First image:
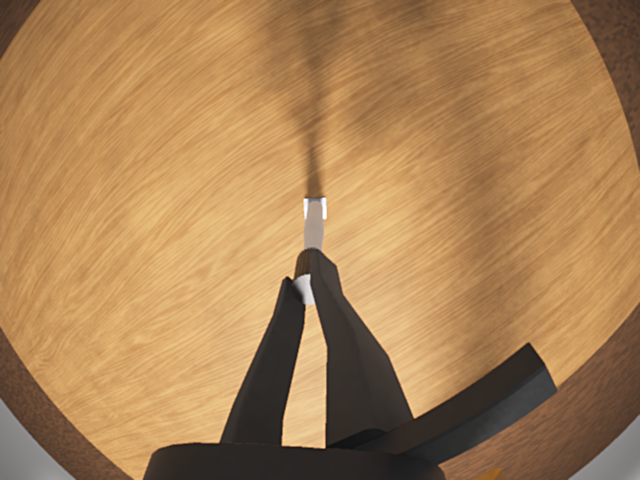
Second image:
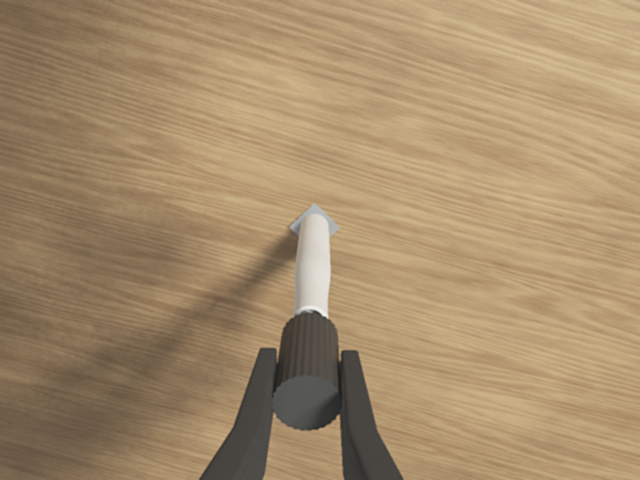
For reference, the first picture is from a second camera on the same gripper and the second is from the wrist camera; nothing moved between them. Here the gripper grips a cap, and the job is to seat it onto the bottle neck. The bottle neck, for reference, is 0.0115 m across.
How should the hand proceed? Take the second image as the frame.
It's lined up and straight, so guide it straight on.
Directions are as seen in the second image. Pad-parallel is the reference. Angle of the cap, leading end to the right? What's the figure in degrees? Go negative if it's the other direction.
0
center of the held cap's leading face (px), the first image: [311, 261]
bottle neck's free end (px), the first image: [312, 255]
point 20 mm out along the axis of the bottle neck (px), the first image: [311, 272]
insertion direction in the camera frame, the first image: [0.00, -0.40, 0.92]
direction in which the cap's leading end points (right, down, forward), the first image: [0.01, -0.39, 0.92]
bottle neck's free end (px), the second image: [310, 321]
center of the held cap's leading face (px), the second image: [309, 336]
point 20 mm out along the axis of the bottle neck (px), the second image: [308, 359]
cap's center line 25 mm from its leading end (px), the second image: [307, 392]
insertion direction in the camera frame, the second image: [-0.01, -0.38, 0.93]
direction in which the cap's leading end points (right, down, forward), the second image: [-0.01, -0.38, 0.93]
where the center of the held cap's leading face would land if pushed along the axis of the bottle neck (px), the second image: [310, 322]
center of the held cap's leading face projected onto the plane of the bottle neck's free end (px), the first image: [312, 255]
